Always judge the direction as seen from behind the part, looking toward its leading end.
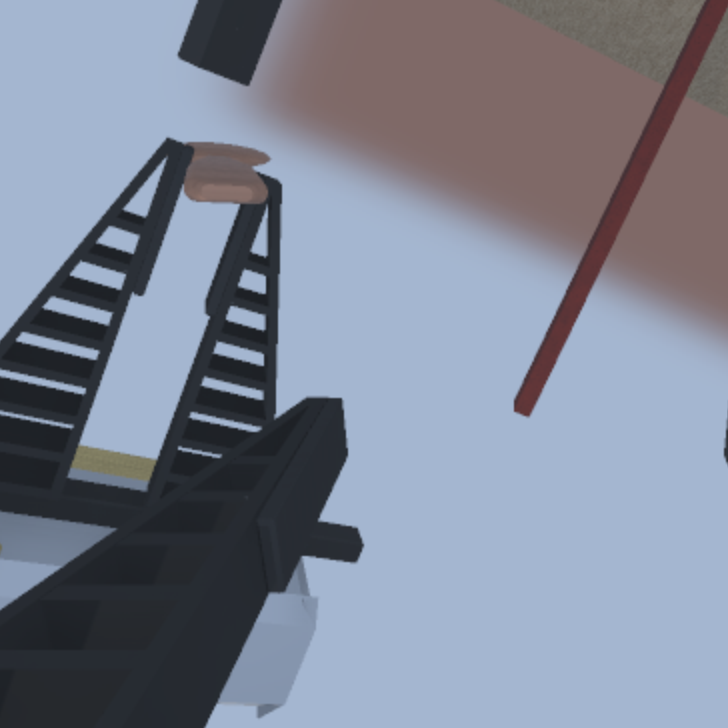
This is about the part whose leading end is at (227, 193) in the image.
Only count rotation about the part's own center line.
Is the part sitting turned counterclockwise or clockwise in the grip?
clockwise
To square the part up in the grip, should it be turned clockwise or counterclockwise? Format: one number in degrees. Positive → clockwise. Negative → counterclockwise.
-19
